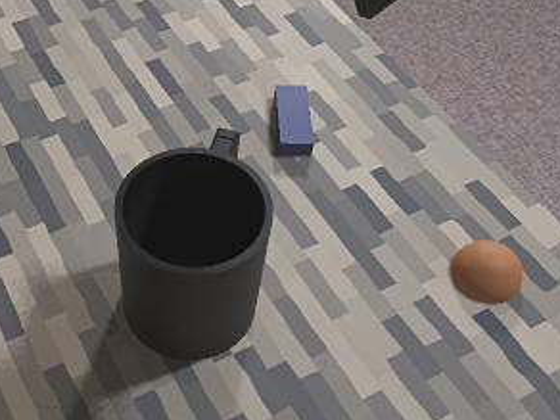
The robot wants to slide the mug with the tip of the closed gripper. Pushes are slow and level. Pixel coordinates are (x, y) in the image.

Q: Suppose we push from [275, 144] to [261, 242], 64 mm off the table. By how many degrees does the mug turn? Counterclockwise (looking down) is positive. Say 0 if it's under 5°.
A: -14
